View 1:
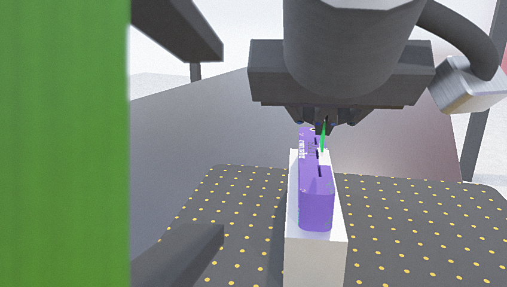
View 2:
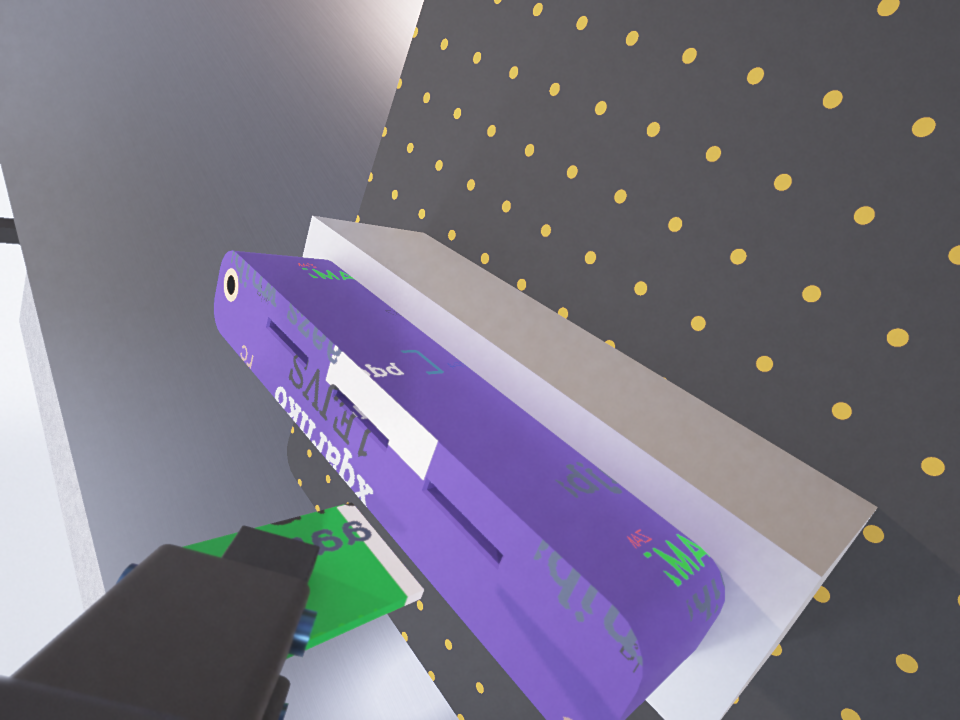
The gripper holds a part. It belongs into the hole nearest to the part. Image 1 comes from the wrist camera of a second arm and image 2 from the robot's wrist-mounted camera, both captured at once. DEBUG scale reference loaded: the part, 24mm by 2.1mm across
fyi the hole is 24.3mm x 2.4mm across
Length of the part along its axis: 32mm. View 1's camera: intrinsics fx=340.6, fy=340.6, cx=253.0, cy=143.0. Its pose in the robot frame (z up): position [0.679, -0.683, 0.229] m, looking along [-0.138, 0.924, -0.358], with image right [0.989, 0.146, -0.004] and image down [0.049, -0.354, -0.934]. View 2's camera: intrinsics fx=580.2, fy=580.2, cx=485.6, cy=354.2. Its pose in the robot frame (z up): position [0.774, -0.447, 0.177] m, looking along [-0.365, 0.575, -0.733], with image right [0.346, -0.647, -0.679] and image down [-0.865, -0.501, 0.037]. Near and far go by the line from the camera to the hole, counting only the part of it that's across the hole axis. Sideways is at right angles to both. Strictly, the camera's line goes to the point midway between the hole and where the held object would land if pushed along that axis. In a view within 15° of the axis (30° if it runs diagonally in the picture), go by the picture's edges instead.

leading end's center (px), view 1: (321, 151)
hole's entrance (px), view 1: (319, 170)
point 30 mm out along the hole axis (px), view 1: (321, 140)
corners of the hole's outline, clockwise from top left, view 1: (317, 165), (320, 165), (321, 176), (319, 176)
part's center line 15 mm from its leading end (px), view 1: (322, 135)
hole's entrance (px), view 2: (460, 521)
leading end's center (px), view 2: (384, 547)
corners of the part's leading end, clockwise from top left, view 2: (352, 502), (424, 589), (421, 598), (349, 510)
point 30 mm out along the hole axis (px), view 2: (336, 564)
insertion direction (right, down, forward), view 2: [0.68, -0.04, 0.73]
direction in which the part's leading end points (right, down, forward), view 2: [0.68, -0.04, 0.73]
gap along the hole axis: 19.7 mm
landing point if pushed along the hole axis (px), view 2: (460, 521)
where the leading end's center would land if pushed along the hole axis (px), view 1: (319, 170)
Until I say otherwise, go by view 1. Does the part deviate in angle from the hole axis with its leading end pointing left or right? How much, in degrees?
0°
